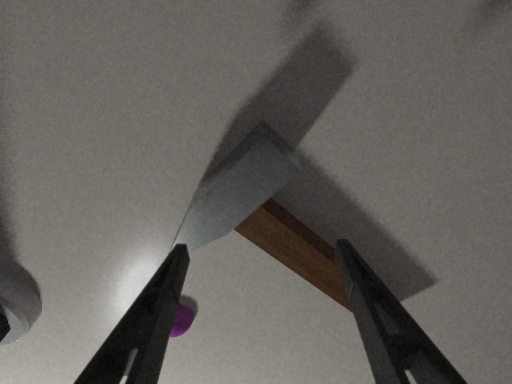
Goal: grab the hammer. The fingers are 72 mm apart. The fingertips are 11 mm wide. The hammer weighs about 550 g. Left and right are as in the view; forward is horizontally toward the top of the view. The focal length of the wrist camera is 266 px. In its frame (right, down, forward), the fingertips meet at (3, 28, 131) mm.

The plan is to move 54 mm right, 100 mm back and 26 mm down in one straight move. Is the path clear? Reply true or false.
true

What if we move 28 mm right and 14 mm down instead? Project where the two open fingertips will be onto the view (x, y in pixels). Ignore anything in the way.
(246, 233) and (381, 229)

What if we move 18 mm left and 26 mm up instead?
(130, 298) and (307, 294)

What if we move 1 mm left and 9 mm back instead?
(189, 264) and (331, 260)

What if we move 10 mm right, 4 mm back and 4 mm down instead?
(211, 252) and (352, 249)

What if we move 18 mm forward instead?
(183, 223) and (341, 219)
